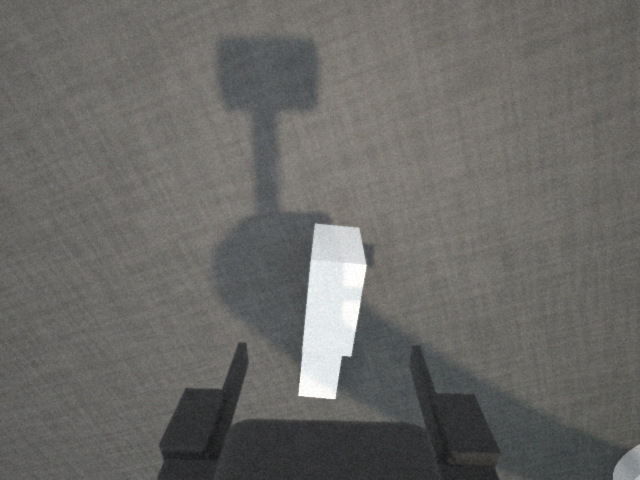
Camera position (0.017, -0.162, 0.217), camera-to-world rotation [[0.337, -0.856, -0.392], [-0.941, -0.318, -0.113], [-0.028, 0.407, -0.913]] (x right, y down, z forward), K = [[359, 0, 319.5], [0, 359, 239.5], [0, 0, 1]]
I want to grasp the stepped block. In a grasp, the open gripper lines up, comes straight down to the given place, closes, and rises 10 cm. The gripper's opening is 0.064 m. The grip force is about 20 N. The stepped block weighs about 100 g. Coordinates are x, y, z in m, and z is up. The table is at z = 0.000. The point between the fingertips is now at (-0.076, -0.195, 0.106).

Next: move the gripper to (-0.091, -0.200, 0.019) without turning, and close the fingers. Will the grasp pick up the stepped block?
Yes

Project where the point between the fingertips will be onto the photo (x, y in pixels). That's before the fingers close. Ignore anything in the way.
(328, 277)

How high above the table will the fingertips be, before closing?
0.019 m

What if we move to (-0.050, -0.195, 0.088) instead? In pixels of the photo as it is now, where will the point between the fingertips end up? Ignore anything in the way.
(350, 277)

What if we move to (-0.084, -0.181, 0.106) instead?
(287, 357)
